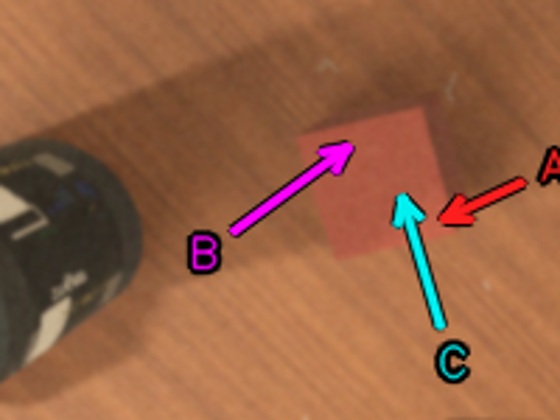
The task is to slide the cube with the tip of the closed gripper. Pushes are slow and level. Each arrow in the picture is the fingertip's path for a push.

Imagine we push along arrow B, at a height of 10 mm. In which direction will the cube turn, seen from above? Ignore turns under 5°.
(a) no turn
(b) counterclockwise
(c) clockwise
c
